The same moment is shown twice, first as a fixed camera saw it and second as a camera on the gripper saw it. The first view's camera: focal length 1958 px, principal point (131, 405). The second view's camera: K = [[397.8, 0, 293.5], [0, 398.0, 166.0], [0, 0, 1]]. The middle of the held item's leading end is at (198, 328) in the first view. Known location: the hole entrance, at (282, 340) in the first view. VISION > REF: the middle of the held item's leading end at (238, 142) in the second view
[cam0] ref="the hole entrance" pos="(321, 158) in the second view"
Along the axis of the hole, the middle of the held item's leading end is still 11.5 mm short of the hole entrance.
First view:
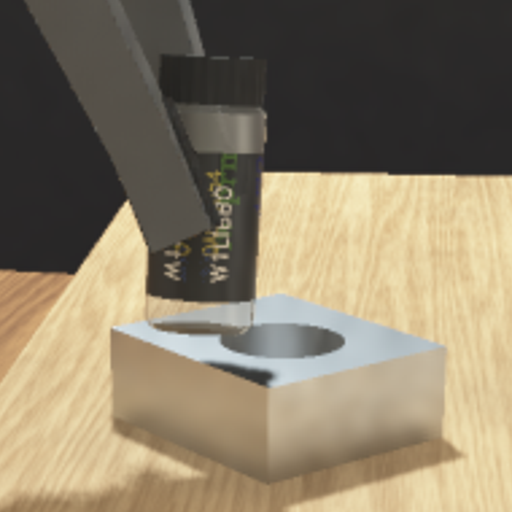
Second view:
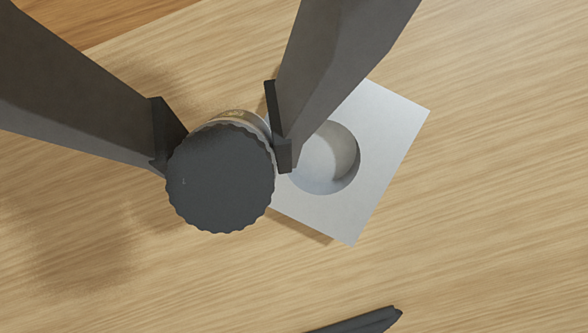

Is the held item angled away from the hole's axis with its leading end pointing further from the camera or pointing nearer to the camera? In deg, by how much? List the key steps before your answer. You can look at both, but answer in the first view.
If it were straight, the held item would be seen about 74° from end-on
It's seen about 82° from end-on
Its back end leans 82 - 74 = 8° further from the camera, so its leading end points nearer to the camera
=> 8° nearer
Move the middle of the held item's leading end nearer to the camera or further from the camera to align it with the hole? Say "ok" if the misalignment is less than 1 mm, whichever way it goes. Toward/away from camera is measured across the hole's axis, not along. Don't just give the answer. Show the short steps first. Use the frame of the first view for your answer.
Leading end at (198, 328), hole at (282, 340)
Gap along the axis ≈ 11.5 mm
Pushed straight in, it lands at (198, 369)
Its miss has a component of 29.7 px nearer to the camera
Scale that way ≈ 1.04 px/mm
Offset = 29.7 / 1.04 = 28.6 mm
=> further
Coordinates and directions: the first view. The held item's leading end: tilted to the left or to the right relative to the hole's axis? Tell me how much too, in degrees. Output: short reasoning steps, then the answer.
Leading end at (198, 328)
50 mm back along its center line: (208, 140)
If it were straight, that would be at (198, 143)
The difference has a component of 9.5 px to the right
At about 3.83 px/mm, that's 9.5 / 3.83 = 2.5 mm
Its back end leans asin(2.5 / 50) = 3° that way, so its leading end points to the left
=> 3° left
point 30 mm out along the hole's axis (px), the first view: (283, 236)
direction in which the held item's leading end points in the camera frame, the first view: [-0.05, 0.98, 0.19]
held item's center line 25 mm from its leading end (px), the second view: (234, 152)
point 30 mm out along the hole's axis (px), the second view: (321, 173)
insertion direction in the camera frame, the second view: [0.07, -0.21, 0.97]
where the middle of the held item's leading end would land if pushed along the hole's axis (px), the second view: (244, 138)
